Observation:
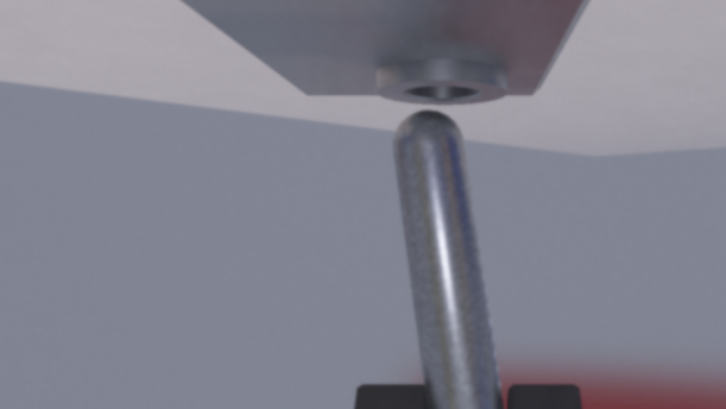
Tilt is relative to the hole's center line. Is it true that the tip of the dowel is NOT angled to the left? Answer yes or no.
no
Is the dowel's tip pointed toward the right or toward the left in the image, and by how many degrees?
Toward the left, 8°
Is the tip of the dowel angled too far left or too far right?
Too far left
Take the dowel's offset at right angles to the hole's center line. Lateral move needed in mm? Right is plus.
2.8 mm
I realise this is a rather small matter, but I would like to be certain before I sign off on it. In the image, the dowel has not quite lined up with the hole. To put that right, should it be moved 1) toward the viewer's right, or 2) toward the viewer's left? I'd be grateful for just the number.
1
